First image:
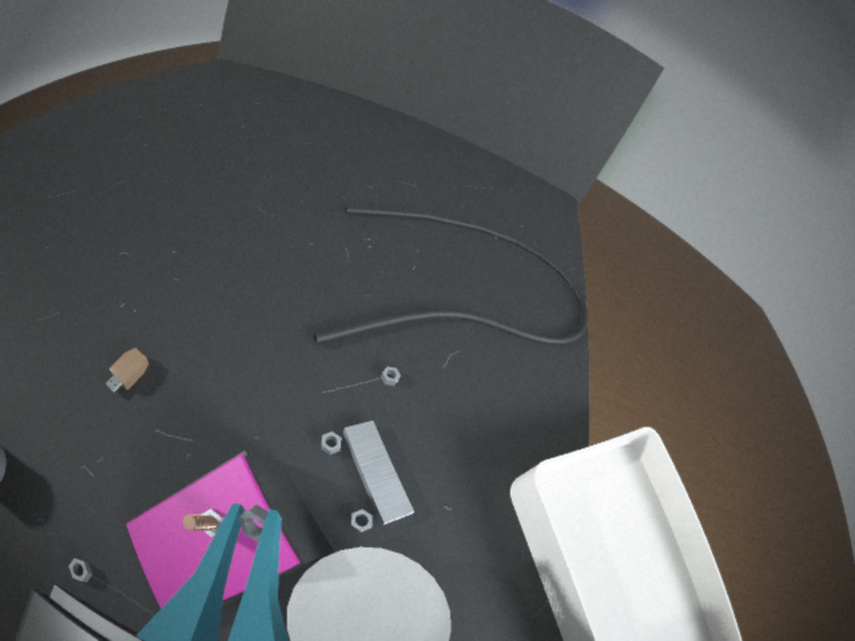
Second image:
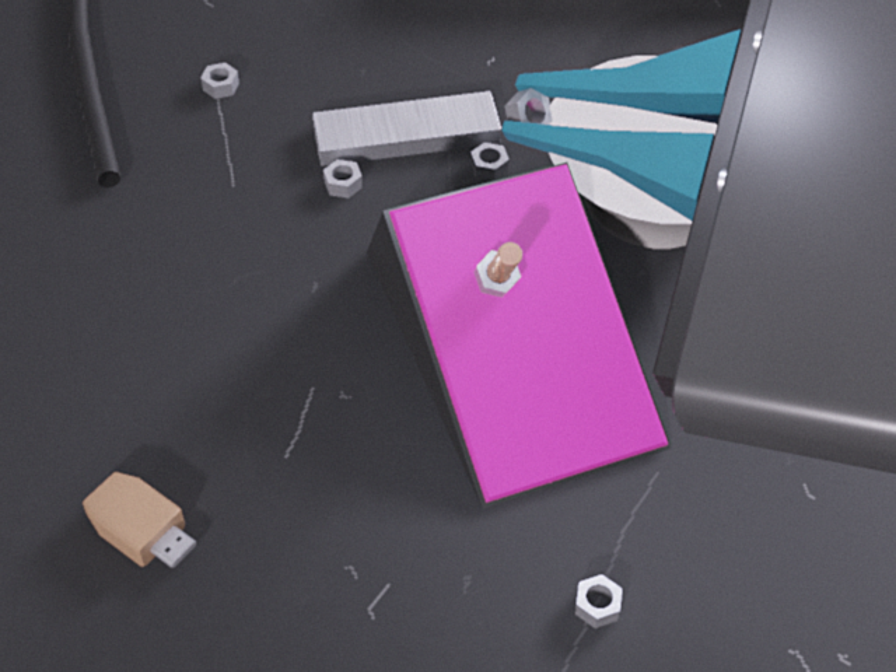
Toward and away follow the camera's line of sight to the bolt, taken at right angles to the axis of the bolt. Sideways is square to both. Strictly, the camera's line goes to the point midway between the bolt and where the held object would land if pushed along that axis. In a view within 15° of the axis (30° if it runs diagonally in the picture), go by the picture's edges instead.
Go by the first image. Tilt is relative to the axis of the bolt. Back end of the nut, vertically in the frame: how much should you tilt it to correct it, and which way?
27.4°, up

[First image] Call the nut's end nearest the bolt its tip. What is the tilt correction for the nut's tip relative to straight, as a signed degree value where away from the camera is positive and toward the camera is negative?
+7.5°

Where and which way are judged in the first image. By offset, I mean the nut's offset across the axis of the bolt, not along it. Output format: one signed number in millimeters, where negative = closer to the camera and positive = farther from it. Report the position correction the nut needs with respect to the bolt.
32.9

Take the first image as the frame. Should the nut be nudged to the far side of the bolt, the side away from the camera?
Yes

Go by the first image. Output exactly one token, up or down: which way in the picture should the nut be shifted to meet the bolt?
down

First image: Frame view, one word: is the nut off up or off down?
up
